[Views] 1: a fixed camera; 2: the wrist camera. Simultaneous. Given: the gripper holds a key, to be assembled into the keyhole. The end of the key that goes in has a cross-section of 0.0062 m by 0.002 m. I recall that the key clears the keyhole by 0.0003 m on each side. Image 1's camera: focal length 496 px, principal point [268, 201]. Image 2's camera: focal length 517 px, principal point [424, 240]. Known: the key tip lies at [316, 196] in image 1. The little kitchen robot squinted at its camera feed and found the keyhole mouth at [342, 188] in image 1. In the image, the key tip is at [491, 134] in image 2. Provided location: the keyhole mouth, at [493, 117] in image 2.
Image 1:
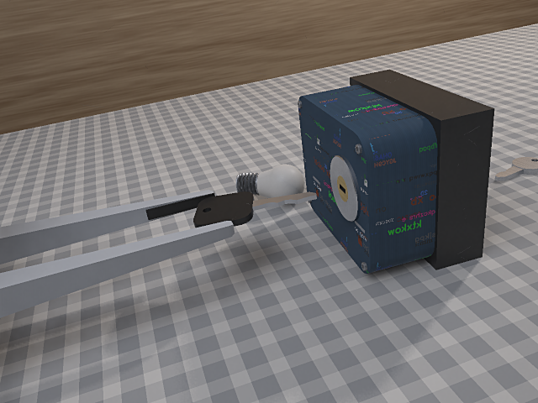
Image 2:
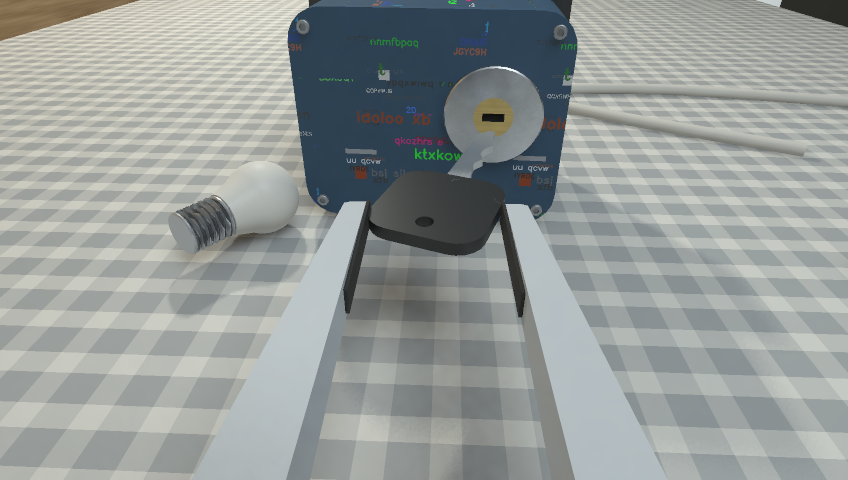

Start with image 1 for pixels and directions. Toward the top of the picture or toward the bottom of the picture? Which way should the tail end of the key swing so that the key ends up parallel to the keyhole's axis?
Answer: down
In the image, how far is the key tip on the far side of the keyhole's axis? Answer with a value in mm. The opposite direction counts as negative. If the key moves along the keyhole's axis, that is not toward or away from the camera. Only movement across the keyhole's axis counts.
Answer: +0.8
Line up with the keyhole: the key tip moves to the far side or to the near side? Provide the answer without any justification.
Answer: near side
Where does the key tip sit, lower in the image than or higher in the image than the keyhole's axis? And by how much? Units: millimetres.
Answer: 0.4 mm lower
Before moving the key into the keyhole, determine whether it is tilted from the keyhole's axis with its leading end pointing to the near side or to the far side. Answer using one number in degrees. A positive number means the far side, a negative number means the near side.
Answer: -17
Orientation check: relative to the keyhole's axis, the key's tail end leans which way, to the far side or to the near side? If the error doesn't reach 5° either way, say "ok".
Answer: far side
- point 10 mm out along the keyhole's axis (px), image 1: [321, 193]
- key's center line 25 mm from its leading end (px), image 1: [261, 204]
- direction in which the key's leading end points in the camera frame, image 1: [0.98, -0.15, -0.11]
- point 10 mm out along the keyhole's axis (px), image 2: [493, 129]
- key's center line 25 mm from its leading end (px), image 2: [463, 174]
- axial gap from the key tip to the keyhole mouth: 12.3 mm
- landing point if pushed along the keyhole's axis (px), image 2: [491, 120]
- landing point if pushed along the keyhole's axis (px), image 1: [342, 189]
